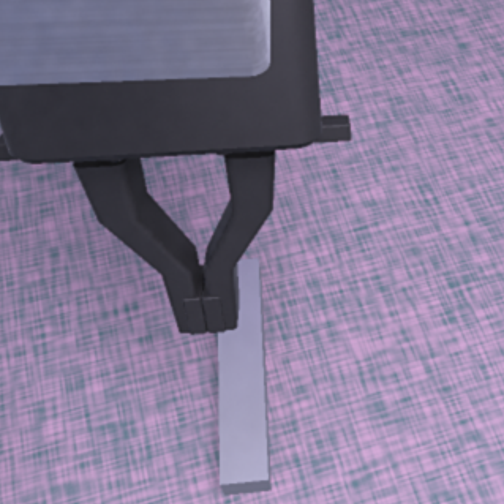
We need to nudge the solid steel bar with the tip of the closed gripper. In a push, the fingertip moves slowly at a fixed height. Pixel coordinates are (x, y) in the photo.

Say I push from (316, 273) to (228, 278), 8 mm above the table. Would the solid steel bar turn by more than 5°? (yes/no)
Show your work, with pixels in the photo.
In the photo, it goes mostly left.
The center of mass is at (242, 368).
The push's line passes above the center of mass.
Pushing left, above the center of mass, turns it counterclockwise.
Answer: yes
